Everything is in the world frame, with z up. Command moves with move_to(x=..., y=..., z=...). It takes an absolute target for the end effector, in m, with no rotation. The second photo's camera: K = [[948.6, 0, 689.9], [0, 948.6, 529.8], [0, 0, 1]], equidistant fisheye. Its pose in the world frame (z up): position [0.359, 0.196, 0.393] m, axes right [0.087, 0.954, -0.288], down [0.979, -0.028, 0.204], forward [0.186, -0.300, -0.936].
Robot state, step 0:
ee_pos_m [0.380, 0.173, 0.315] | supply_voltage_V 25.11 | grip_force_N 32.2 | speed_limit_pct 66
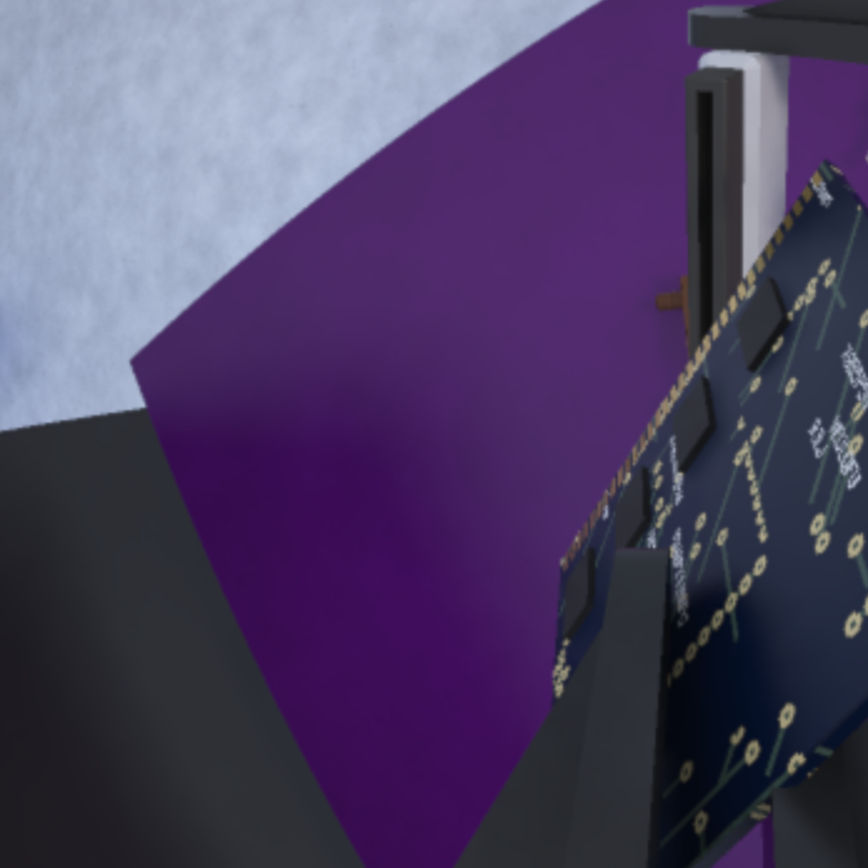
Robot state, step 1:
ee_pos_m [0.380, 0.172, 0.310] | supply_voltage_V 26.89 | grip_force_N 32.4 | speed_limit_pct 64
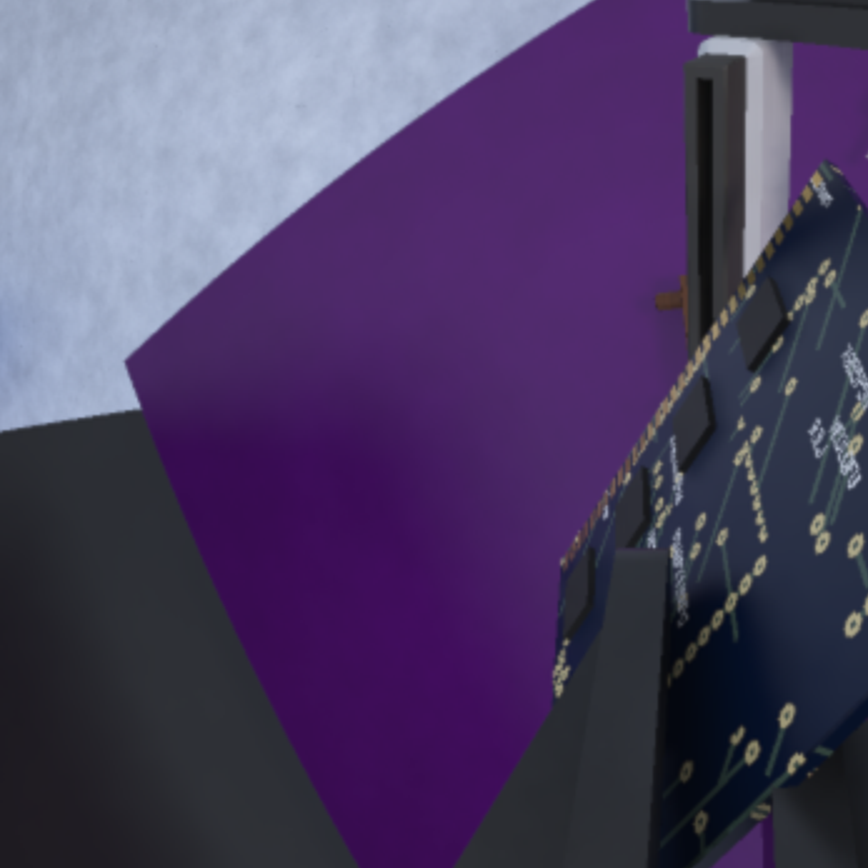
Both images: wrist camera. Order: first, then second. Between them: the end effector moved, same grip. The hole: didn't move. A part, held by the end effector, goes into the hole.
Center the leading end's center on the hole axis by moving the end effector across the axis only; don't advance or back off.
move_to(x=0.377, y=0.173, z=0.311)
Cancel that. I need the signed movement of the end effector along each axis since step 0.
[0.000, -0.001, -0.005]
